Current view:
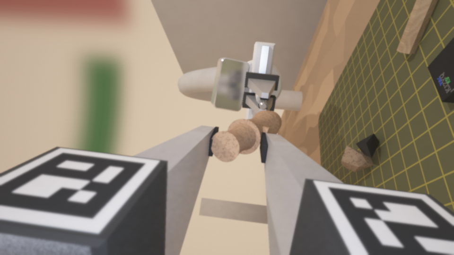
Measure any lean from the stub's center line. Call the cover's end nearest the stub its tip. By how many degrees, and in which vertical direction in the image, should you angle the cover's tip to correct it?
4° up
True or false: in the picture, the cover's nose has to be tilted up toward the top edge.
True
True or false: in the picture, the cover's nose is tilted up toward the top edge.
False
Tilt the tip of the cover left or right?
Left
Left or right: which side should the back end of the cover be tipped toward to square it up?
Right
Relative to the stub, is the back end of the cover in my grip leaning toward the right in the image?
No
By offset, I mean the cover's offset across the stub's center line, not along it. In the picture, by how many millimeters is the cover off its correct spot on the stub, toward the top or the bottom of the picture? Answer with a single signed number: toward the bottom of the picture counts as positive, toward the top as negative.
-3.8 mm
